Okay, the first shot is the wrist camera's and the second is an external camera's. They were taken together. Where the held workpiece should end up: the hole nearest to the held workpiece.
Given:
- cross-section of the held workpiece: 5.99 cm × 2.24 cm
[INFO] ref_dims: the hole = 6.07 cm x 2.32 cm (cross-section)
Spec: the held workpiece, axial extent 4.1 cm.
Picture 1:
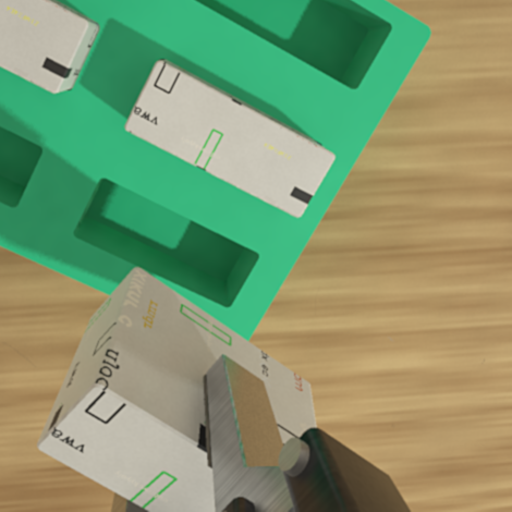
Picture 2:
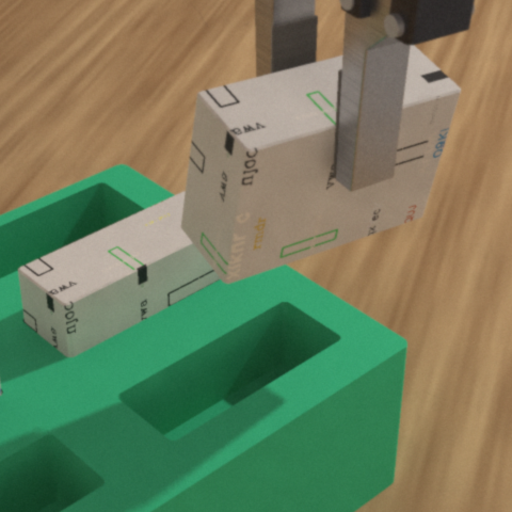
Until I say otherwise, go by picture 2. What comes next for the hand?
Swing the held workpiece's tail end 7.3° to the left and 8.6° further from the camera, pivoting on its leading end. Turn it 10.4° anticlockwise, as seen from its tail end. Move the held workpiece 18 mm to the left and 5 mm nearer to the camera. Then slide it straight in.
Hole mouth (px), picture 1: (167, 245)
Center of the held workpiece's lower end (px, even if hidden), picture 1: (202, 352)
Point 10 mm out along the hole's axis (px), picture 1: (166, 255)
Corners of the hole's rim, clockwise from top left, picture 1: (101, 175), (261, 254), (229, 309), (71, 235)
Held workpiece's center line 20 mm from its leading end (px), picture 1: (196, 409)
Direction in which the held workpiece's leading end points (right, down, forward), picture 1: [0.05, -0.41, 0.91]
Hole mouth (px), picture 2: (233, 366)
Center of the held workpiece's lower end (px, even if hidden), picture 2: (304, 221)
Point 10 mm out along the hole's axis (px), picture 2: (233, 336)
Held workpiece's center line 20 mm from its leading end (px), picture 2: (318, 160)
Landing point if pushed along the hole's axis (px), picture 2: (300, 354)
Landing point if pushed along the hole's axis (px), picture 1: (199, 286)
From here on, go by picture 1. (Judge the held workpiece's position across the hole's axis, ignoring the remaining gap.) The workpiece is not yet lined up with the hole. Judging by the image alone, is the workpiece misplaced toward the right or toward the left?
Toward the right
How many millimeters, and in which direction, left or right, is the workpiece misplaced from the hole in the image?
11 mm, right
